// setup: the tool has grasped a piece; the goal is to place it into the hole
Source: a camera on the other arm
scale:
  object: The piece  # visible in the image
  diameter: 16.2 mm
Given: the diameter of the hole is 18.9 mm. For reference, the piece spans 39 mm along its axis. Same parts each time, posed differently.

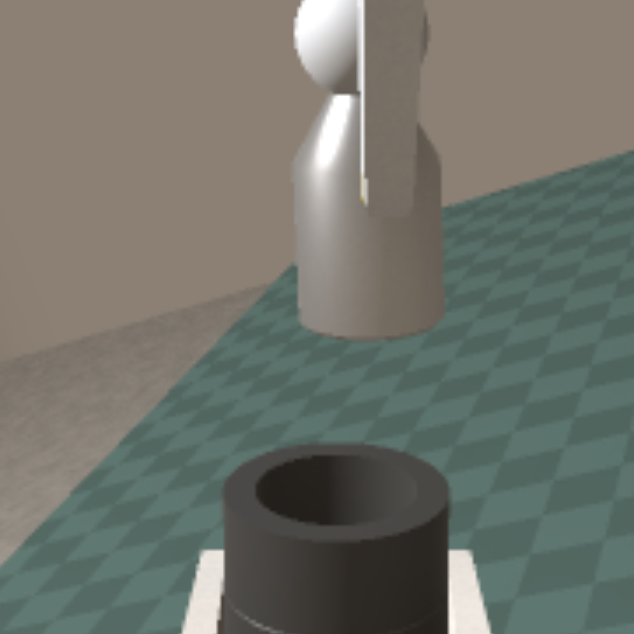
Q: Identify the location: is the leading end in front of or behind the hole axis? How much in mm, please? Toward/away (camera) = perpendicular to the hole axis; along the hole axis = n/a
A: In front, 4 mm
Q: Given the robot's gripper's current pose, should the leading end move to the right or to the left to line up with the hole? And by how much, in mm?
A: Left, 4 mm
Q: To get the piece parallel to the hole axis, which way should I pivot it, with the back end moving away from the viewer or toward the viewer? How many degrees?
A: Toward, 1 degree
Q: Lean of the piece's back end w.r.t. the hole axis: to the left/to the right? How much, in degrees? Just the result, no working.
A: Left, 2 degrees
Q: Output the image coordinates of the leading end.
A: (371, 319)

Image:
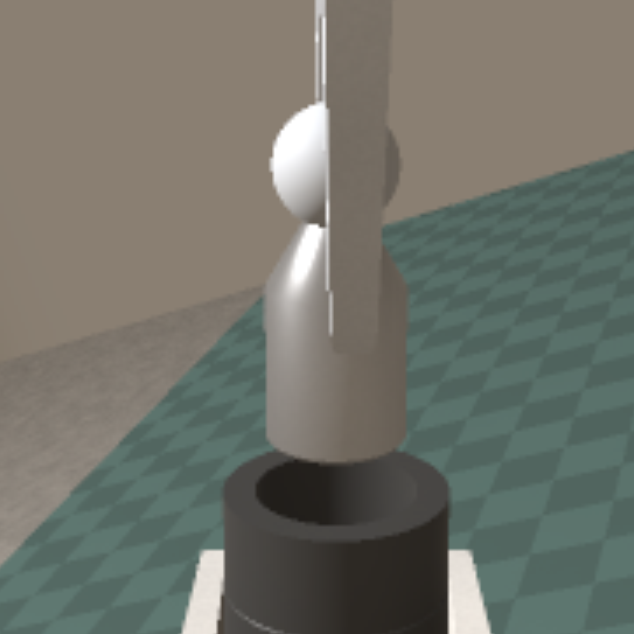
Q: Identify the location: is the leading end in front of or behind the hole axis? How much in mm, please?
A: 0 mm
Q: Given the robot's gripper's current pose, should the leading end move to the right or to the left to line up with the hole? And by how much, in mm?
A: 0 mm
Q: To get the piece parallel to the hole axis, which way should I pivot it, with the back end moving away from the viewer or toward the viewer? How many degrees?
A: 0 degrees
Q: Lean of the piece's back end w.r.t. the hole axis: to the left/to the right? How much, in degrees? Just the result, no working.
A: 0 degrees
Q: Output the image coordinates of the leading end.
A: (336, 436)

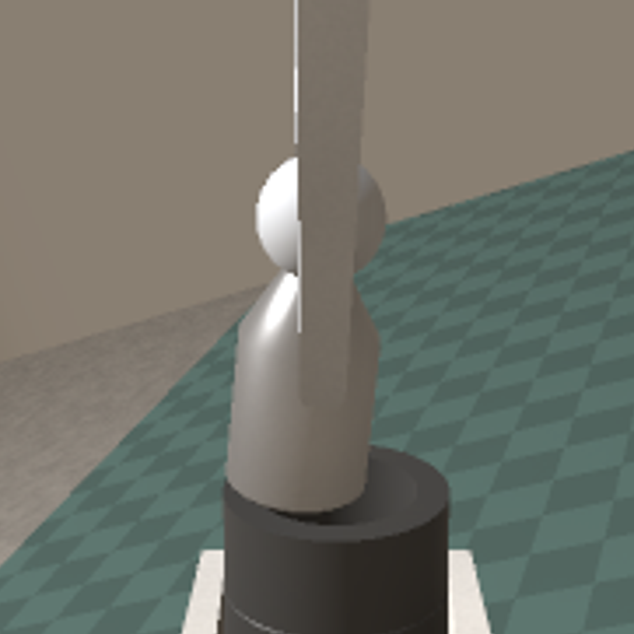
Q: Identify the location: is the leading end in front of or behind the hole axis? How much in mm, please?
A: 0 mm
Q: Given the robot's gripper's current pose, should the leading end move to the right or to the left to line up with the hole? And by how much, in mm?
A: Right, 5 mm
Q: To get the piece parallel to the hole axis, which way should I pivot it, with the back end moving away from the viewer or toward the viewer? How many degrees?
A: Away, 4 degrees
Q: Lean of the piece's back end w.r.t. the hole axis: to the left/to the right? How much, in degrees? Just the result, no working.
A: Right, 6 degrees
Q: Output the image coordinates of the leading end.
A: (295, 479)

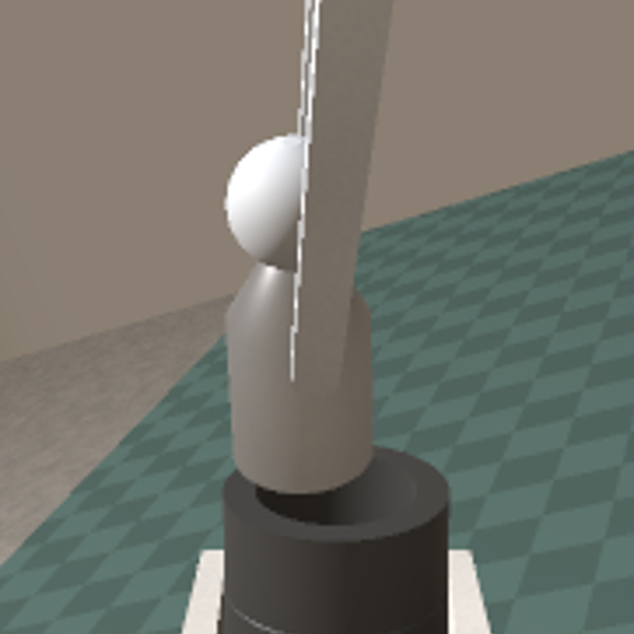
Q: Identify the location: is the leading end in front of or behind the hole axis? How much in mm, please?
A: 0 mm
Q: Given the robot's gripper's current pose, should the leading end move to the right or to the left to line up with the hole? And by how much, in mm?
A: Right, 4 mm
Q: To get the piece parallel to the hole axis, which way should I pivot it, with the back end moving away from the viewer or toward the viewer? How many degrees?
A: Away, 12 degrees
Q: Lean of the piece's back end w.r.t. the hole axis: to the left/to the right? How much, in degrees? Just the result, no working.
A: Left, 2 degrees
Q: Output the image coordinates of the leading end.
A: (303, 452)

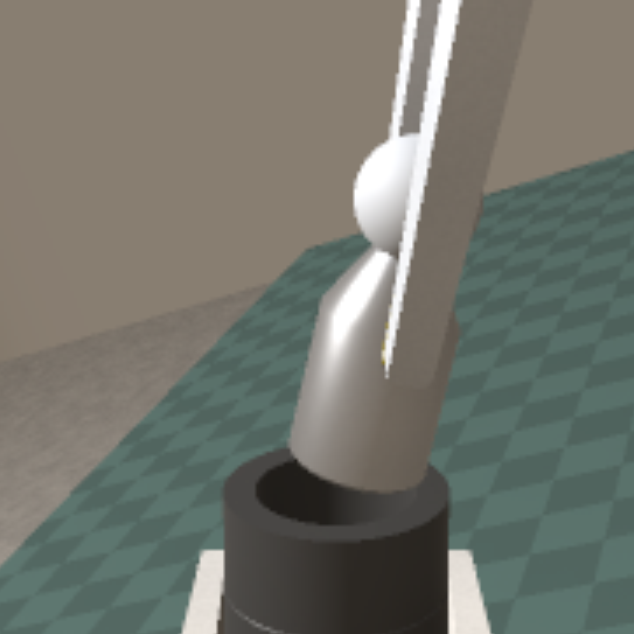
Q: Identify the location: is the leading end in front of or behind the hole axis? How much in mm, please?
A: 0 mm
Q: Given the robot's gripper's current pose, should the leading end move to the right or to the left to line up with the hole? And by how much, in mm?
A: Left, 2 mm
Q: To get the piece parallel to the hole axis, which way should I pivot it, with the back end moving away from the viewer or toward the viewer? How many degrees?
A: Away, 1 degree
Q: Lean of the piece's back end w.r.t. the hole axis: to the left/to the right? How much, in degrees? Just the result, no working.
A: Right, 12 degrees
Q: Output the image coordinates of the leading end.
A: (356, 460)

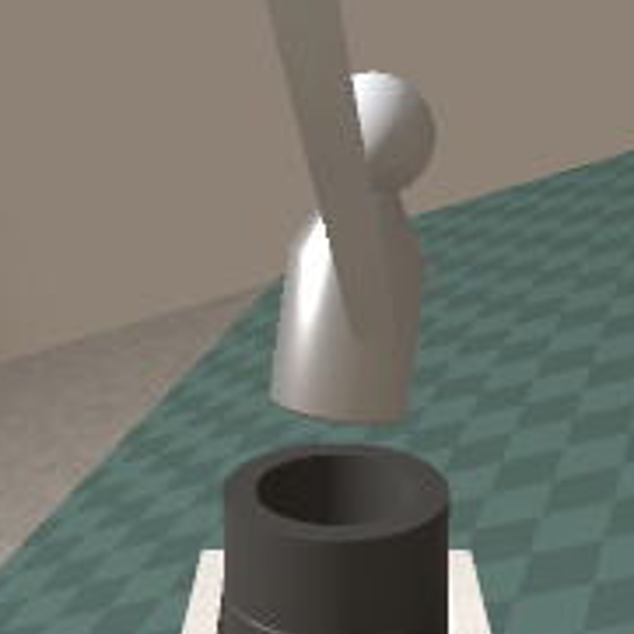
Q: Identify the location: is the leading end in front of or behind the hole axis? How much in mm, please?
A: Behind, 2 mm
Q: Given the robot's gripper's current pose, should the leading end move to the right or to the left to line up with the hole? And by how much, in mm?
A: 0 mm
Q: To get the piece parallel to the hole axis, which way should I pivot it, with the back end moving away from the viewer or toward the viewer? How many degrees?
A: Toward, 8 degrees
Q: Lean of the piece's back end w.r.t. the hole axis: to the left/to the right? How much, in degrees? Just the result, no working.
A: Right, 7 degrees
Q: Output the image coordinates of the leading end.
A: (338, 407)

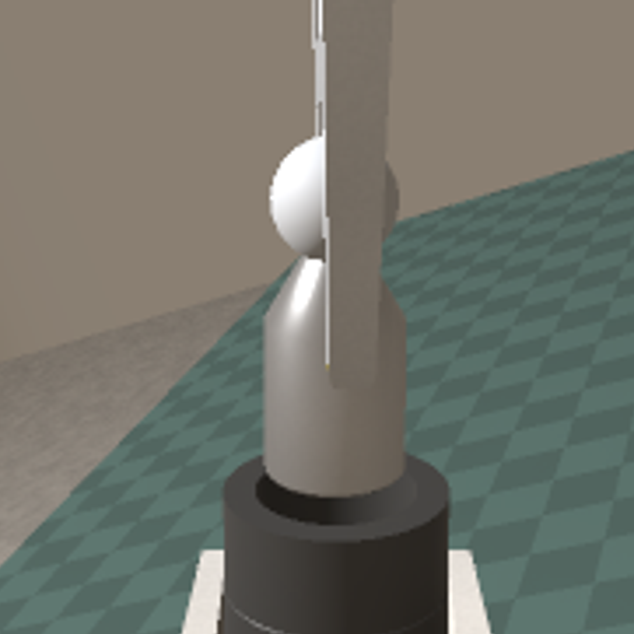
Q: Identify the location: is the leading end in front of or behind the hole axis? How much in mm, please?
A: 0 mm
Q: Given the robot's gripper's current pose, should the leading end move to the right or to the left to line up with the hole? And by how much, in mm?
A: 0 mm
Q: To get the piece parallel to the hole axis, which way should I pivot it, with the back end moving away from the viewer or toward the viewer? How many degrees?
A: 0 degrees
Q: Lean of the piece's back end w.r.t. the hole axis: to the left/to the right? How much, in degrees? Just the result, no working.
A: 0 degrees
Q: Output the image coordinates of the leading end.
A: (335, 468)
